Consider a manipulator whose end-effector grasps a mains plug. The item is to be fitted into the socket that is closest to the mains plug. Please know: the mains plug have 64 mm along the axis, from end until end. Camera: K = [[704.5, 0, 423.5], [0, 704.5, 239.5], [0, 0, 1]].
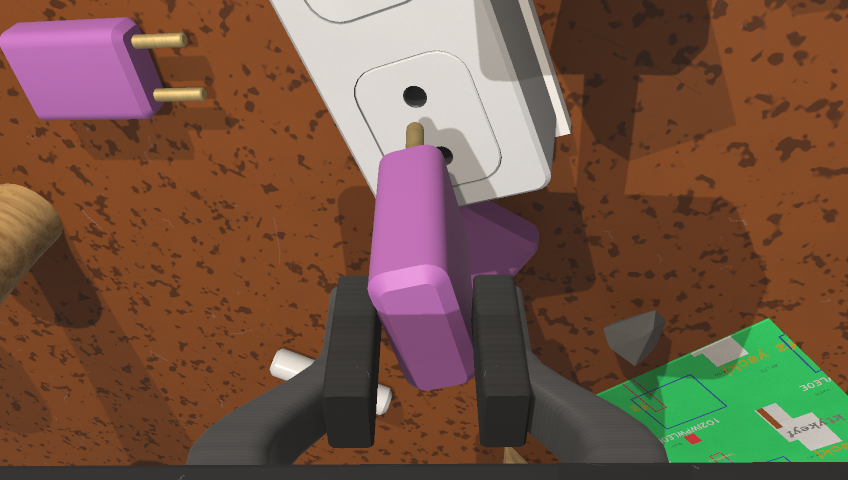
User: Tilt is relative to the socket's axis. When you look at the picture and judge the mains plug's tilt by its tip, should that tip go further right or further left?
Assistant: The tip should go further right.
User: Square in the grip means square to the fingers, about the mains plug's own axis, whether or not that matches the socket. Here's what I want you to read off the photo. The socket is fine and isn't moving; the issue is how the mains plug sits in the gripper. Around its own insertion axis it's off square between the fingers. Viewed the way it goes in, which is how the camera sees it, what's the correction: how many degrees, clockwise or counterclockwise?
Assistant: 15 degrees clockwise
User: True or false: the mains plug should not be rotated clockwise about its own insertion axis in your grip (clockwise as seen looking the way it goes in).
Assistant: False
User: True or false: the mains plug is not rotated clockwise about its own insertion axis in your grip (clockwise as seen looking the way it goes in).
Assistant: True
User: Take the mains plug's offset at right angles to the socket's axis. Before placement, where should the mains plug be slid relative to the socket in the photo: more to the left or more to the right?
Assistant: It should be slid more to the left.
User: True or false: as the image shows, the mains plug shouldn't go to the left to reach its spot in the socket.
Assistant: False
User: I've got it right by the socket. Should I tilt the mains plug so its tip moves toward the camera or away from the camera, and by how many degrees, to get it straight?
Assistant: Tip toward the camera, 6°
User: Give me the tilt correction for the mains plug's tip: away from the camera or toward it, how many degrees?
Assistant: Toward the camera, 6°
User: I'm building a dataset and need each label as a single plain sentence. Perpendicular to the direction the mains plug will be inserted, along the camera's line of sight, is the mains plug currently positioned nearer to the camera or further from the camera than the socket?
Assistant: It is positioned further from the camera.
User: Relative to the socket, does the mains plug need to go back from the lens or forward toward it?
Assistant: Forward toward the lens, 2.1 mm.
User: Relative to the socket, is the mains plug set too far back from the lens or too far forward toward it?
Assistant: Too far back from the lens, 2.1 mm.
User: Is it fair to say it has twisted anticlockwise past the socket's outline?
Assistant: No
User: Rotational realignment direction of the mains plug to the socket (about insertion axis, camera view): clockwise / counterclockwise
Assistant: counterclockwise
